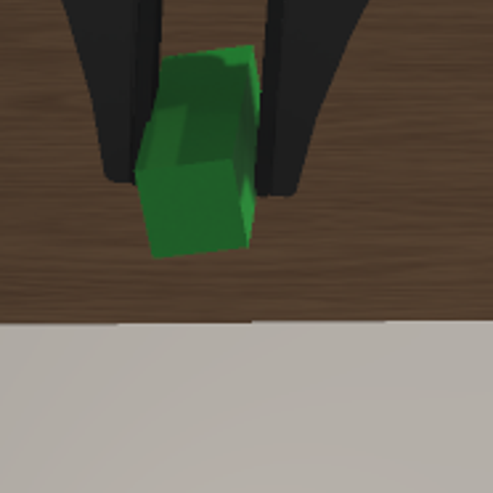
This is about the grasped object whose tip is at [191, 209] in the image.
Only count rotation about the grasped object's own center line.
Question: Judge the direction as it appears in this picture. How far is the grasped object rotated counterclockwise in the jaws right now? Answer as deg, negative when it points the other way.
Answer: 13.3

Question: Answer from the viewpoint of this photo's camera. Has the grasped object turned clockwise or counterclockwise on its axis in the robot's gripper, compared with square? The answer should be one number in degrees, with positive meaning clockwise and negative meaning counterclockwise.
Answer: -13.3

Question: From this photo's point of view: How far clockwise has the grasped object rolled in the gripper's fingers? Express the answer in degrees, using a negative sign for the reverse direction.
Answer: -13.3

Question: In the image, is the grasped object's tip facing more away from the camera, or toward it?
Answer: toward

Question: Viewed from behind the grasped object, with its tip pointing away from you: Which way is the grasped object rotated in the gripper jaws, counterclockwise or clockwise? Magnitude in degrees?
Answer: clockwise, 13.3°
